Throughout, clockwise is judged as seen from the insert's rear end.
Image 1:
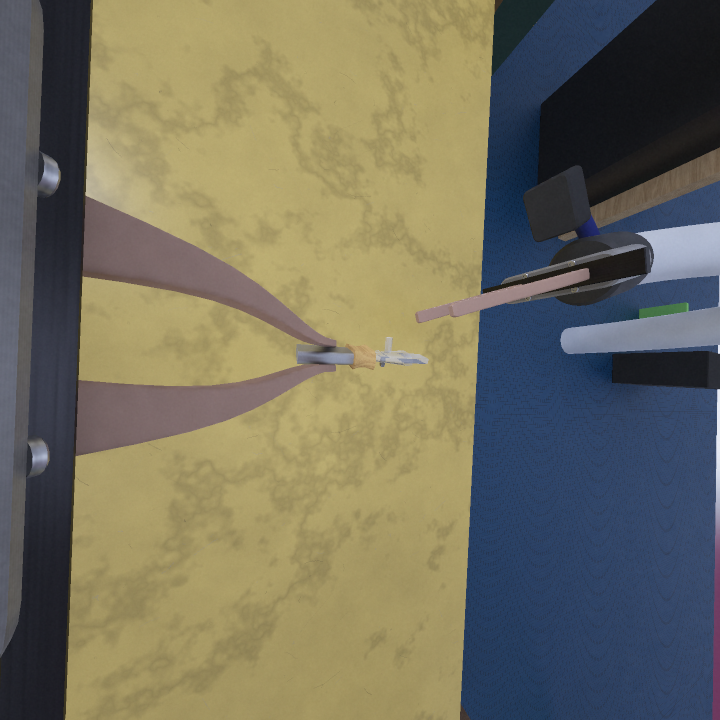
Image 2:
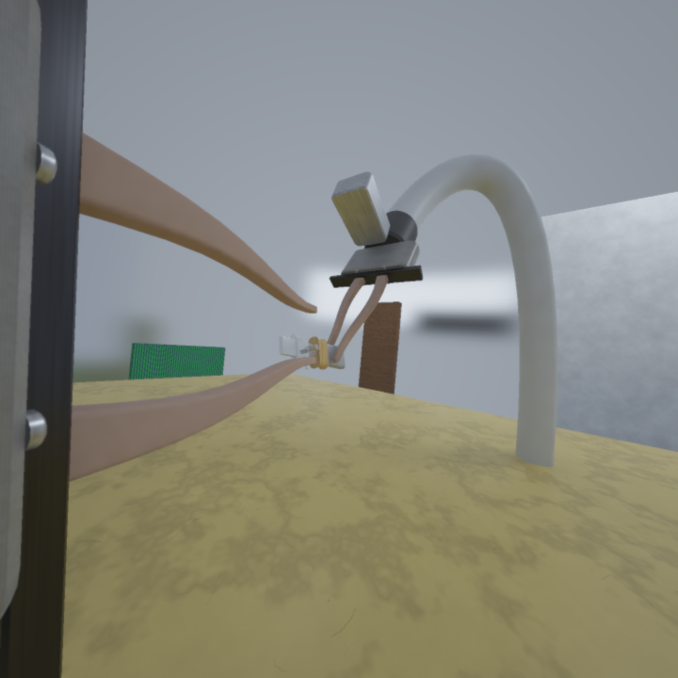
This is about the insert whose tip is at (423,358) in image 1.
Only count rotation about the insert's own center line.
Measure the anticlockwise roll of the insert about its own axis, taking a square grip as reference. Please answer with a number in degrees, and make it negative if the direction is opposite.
-15.5
